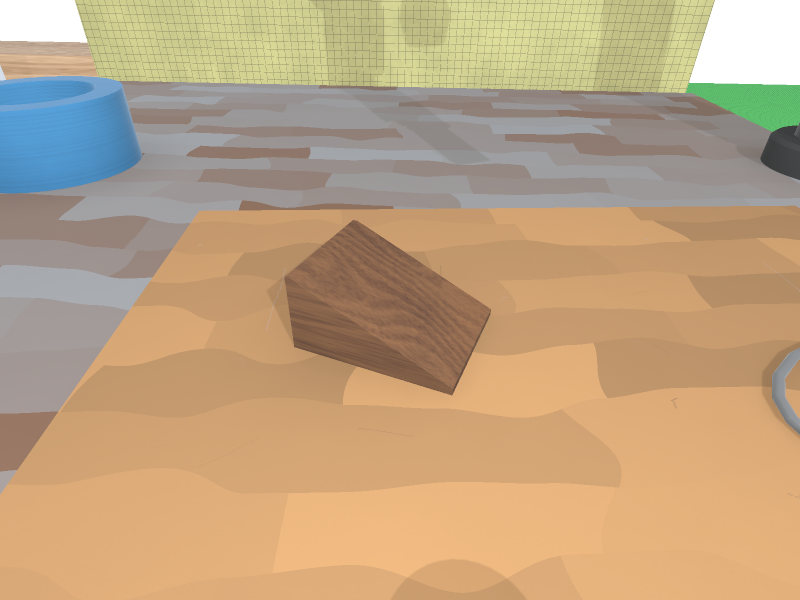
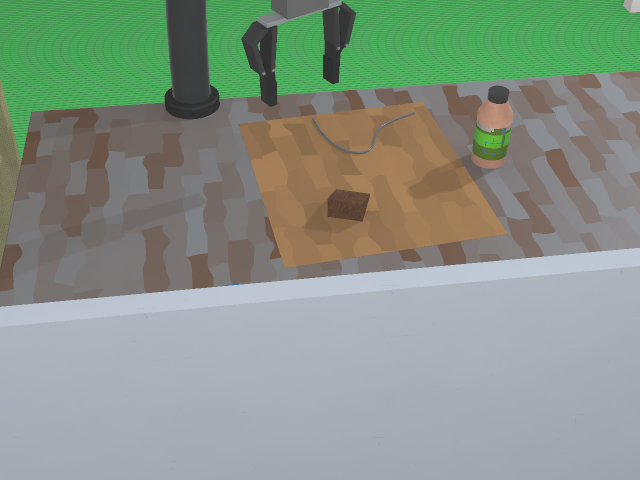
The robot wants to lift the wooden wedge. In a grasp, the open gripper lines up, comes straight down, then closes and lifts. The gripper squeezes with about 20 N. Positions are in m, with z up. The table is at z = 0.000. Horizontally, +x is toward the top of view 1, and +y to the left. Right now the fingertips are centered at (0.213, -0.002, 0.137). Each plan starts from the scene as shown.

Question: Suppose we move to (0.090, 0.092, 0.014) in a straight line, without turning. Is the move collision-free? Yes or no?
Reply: No

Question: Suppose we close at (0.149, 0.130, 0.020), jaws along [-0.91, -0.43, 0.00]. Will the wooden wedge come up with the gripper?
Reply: No.

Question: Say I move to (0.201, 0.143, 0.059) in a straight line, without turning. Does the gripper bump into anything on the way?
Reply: No.

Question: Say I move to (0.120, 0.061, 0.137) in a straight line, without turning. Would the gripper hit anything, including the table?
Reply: No.

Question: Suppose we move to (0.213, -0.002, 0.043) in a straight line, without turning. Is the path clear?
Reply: Yes
